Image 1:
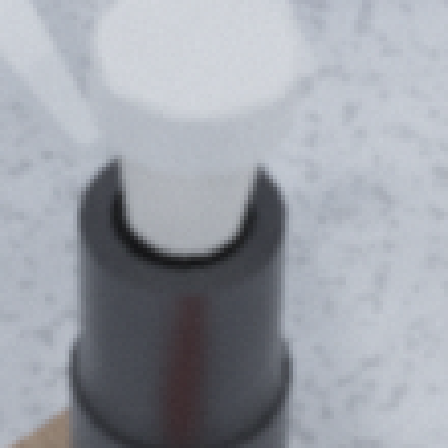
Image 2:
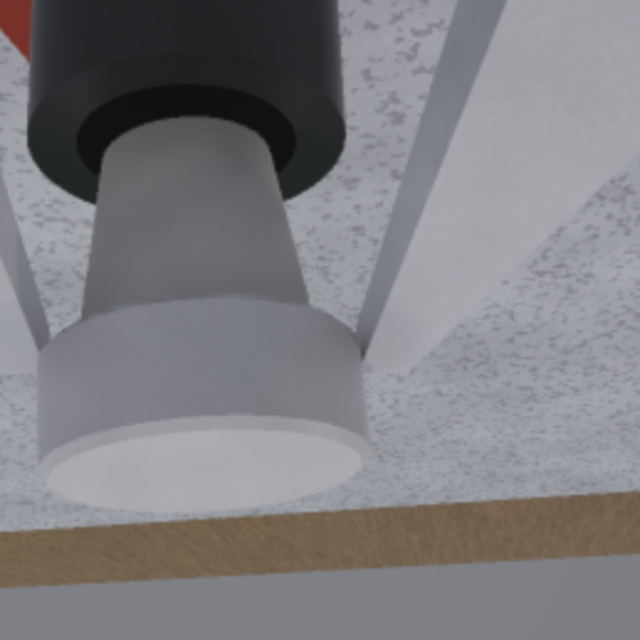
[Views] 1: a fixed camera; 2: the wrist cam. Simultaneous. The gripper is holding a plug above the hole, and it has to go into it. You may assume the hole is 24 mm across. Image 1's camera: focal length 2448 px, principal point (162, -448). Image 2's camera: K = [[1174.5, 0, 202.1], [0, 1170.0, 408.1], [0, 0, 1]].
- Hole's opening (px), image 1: (182, 214)
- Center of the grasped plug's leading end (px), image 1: (184, 211)
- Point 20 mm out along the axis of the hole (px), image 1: (183, 123)
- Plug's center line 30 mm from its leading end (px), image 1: (194, 70)
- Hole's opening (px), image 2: (186, 146)
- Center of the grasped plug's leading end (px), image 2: (186, 162)
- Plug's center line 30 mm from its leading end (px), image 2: (202, 422)
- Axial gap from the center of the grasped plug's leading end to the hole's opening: 1.5 mm
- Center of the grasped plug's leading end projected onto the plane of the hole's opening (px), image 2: (186, 150)
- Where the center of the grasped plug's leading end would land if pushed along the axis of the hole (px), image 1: (184, 218)
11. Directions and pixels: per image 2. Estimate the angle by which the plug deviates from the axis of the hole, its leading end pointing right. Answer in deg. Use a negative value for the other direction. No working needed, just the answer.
-3
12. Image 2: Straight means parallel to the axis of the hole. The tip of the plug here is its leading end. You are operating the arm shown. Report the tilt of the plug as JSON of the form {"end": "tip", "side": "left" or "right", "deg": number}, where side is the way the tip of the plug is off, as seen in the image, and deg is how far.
{"end": "tip", "side": "left", "deg": 3}
